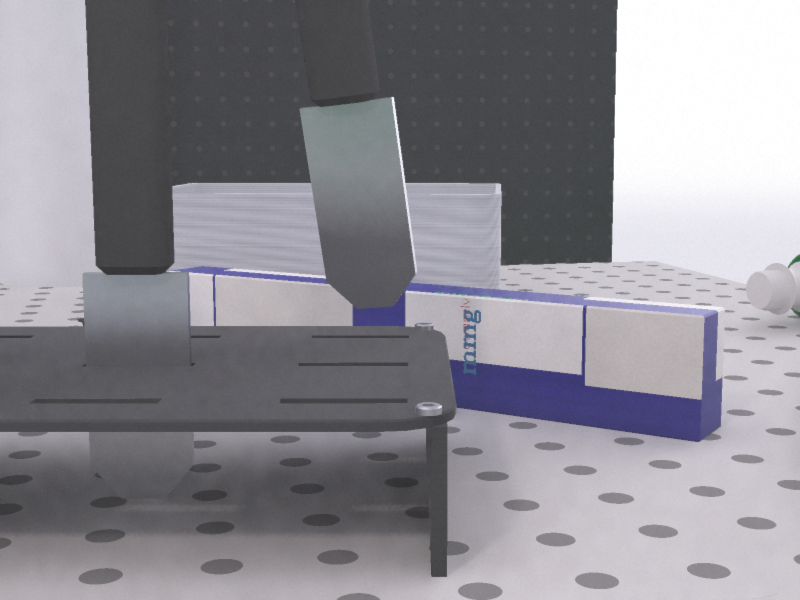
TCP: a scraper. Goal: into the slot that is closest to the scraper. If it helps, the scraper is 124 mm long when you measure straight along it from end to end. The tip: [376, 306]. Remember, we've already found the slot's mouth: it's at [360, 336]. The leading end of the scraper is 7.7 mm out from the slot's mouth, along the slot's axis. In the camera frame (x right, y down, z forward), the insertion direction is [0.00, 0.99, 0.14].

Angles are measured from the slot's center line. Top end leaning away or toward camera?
toward

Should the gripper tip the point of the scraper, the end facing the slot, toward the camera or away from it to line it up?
Toward the camera

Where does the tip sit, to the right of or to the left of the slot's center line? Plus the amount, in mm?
4.1 mm right

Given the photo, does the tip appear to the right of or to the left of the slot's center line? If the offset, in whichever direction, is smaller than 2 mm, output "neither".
Right

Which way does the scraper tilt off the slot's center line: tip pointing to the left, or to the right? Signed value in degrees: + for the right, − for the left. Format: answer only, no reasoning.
8

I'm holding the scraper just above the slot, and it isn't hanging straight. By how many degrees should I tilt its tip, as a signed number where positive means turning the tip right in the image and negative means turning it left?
-8°

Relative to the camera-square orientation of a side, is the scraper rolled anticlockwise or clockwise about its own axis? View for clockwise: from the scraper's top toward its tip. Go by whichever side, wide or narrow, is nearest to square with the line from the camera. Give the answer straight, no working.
Clockwise

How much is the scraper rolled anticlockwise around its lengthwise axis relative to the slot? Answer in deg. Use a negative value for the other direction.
-11

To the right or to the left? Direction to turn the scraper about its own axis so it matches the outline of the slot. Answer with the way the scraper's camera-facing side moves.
Right
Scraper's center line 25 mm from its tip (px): [362, 211]
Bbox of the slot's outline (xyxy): [310, 335, 408, 338]
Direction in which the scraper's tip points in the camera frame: [0.13, 0.96, 0.24]
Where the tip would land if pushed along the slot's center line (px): [376, 336]
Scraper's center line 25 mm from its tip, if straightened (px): [375, 209]
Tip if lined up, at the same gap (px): [359, 306]
